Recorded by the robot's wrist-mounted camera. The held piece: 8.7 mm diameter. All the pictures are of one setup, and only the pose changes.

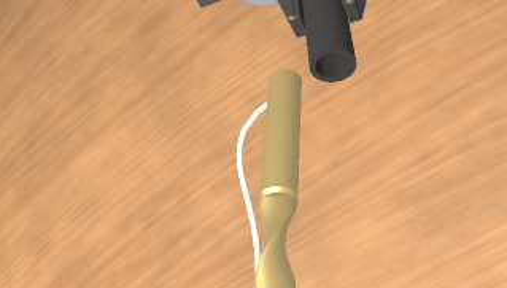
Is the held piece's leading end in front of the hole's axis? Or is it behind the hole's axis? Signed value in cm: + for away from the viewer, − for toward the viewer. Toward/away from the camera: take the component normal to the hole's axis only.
0.2
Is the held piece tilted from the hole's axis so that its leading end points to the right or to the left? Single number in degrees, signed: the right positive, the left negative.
5

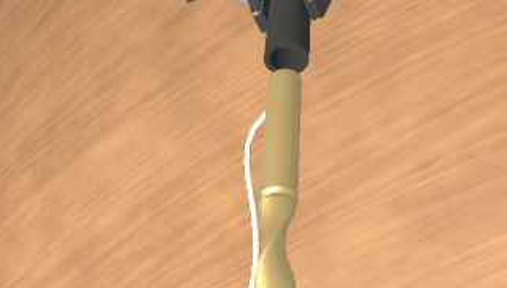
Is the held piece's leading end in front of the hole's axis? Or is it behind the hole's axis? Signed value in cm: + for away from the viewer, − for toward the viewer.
0.0
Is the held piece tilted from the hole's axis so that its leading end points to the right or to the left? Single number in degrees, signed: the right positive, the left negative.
0

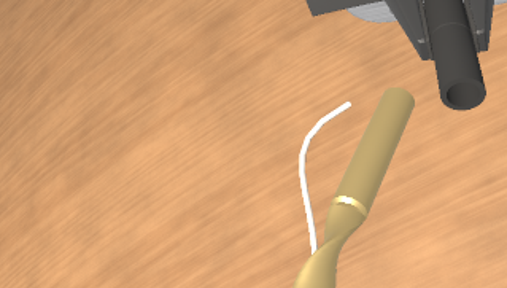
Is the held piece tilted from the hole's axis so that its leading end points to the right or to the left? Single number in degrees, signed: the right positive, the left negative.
19

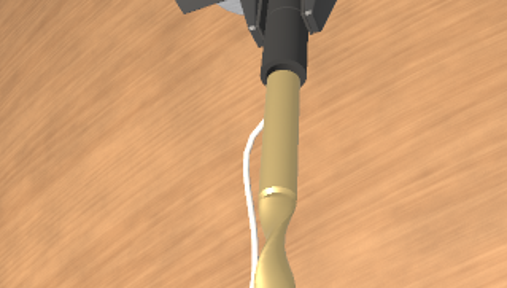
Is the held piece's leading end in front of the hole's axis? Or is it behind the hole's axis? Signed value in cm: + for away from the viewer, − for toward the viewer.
0.0
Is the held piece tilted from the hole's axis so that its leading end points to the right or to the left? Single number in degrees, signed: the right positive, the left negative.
0

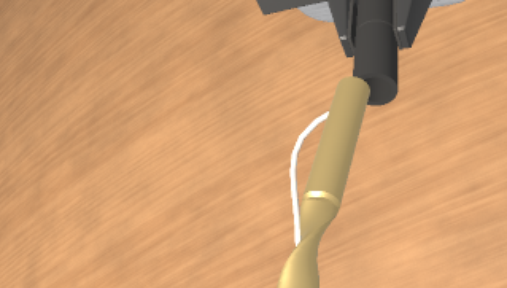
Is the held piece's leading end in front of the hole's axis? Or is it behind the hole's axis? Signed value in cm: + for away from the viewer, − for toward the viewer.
-0.3
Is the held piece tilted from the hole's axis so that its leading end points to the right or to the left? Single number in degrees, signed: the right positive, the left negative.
8
